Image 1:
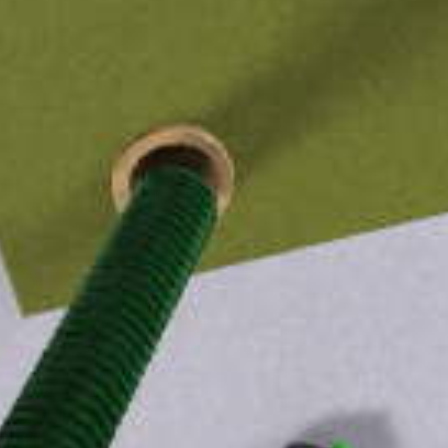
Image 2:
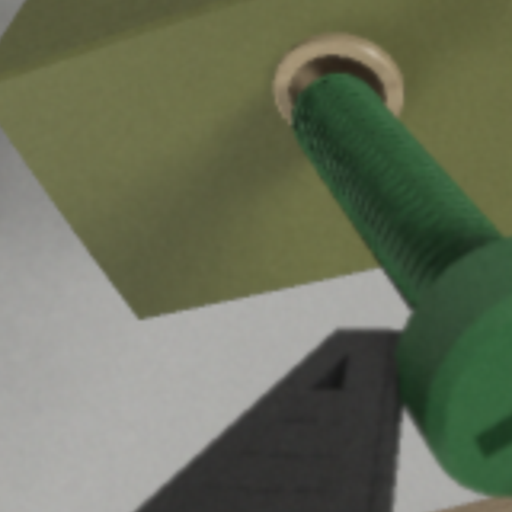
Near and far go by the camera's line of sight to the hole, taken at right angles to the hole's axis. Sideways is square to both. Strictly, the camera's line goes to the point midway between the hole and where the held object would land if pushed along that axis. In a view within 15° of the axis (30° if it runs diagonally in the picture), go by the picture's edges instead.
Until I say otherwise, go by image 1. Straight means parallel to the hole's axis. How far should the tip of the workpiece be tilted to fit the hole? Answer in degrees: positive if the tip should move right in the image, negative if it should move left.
-29°
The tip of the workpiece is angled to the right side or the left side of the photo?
It is angled to the right side.
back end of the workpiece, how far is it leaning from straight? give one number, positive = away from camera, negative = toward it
+2°
